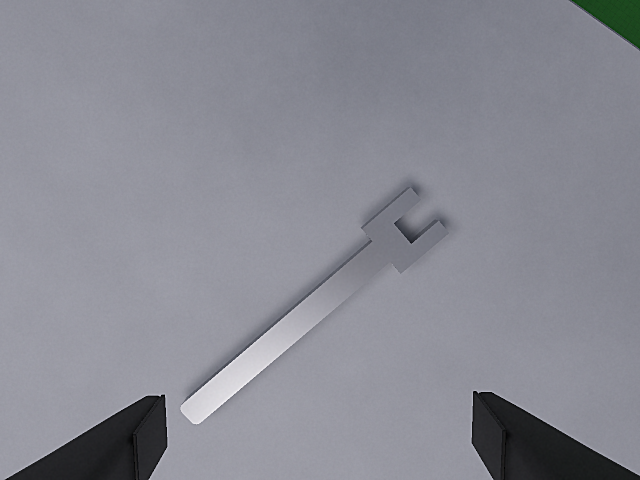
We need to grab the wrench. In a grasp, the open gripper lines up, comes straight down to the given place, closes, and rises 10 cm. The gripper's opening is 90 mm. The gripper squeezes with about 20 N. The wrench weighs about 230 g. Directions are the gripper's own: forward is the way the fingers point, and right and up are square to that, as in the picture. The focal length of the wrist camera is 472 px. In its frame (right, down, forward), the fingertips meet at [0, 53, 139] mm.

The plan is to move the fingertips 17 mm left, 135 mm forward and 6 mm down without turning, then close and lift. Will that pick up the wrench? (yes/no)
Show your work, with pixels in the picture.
Open fingertips: [212, 315] and [367, 313]
Their height above the table: 6 mm
Way in: clear.
The fingers overlap it by 4 mm from their tips.
Width at the pads: 40 mm
Once gripped, the pads press on it head-on.
Weight: about 230 g
Center of mass: [316, 304], 7 mm horizontally from the middle of where it's gripped
The pads can hold that.
Answer: yes
